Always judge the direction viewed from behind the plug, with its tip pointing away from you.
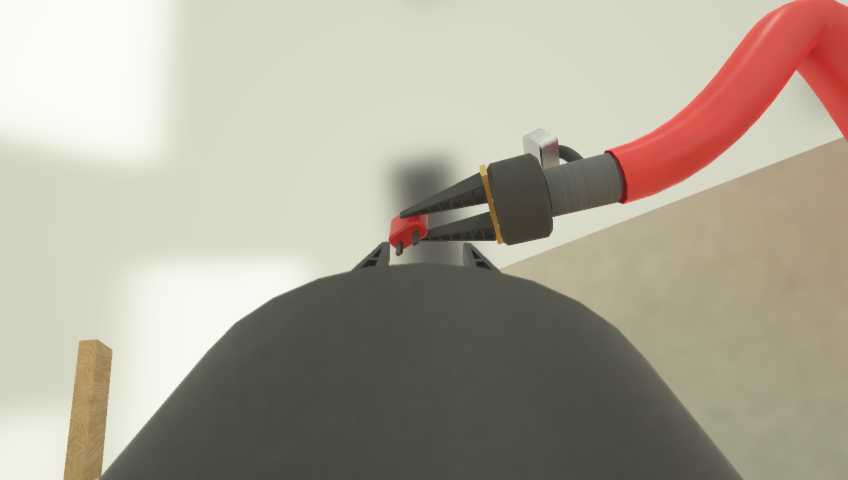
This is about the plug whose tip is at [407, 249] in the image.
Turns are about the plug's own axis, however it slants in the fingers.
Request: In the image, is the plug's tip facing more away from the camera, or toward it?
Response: Toward

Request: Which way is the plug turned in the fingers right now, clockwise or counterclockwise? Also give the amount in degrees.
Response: Clockwise, 24°

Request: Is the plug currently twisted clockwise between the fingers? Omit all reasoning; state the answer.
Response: Yes
